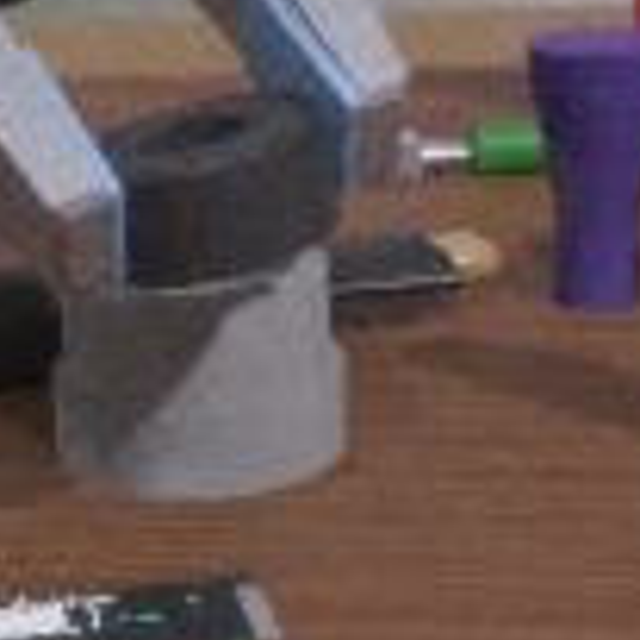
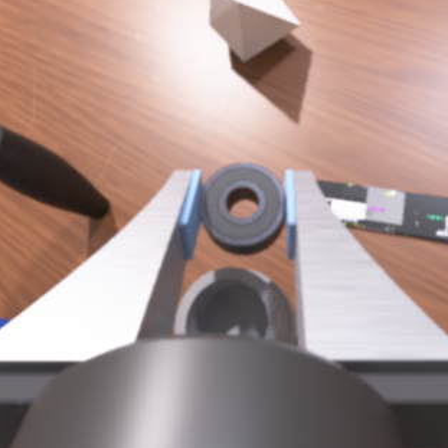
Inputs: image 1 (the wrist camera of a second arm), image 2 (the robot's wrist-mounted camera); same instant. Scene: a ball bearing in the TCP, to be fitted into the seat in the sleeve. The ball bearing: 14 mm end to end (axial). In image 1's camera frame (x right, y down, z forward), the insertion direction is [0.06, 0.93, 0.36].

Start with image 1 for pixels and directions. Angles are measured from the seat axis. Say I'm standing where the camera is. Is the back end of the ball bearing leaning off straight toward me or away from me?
Toward
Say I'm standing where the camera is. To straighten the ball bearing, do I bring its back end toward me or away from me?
Away
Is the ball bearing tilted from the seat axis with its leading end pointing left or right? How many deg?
11° right
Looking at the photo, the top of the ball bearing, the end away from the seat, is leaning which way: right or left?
left
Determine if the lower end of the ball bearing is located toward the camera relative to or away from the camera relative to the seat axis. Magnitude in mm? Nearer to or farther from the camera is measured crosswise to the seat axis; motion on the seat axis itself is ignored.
35.7 mm toward
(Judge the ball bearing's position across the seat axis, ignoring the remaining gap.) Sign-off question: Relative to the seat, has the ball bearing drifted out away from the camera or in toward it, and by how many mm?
In toward the camera, 35.7 mm
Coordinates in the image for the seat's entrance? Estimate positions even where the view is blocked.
(191, 262)
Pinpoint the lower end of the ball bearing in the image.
(225, 239)
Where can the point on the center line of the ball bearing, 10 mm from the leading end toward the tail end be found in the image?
(207, 163)
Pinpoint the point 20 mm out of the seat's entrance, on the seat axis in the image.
(184, 122)
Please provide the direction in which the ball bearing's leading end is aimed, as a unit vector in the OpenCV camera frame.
[0.24, 0.88, 0.41]
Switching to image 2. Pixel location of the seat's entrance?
(225, 322)
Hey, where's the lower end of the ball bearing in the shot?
(245, 215)
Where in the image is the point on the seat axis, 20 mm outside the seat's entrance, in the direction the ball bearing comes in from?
(206, 317)
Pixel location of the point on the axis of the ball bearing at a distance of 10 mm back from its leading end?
(243, 205)
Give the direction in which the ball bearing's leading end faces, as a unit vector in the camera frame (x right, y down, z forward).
[0.00, 0.46, 0.89]
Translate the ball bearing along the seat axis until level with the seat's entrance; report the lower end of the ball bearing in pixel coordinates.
(253, 225)
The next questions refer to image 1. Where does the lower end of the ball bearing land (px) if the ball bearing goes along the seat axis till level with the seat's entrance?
(230, 337)
